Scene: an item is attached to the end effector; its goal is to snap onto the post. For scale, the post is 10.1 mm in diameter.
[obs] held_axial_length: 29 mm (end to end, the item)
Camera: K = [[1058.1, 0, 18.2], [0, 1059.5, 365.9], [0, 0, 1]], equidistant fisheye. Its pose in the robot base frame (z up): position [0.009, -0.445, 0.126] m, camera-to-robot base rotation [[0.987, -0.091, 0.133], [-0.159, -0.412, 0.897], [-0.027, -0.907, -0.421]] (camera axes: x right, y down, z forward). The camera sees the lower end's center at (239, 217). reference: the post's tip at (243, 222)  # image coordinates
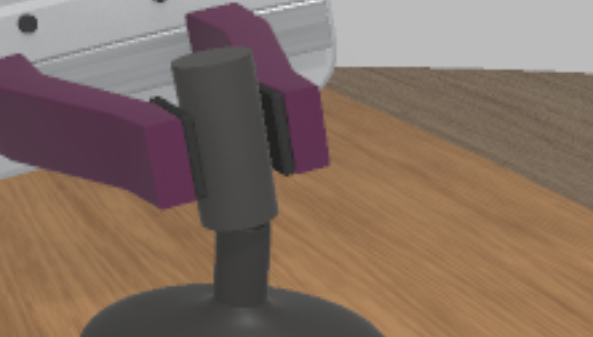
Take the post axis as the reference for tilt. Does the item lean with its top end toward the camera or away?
toward
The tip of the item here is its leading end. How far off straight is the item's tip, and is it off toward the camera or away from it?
3°, away from the camera
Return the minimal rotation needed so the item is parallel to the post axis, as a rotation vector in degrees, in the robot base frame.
[1, 12, 0]
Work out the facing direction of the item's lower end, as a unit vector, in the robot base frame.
[0.20, -0.02, -0.98]
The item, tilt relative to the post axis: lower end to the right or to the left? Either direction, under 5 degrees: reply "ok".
Right
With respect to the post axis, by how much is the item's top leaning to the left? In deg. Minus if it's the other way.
+11
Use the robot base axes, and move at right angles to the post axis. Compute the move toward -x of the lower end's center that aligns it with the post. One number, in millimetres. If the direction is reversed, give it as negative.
-2
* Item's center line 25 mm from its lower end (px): (215, 81)
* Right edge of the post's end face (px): (271, 224)
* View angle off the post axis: 73 degrees
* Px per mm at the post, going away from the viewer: 1.6
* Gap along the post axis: 2 mm
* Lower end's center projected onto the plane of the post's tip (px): (239, 225)
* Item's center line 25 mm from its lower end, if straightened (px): (244, 77)
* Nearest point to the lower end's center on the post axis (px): (244, 214)
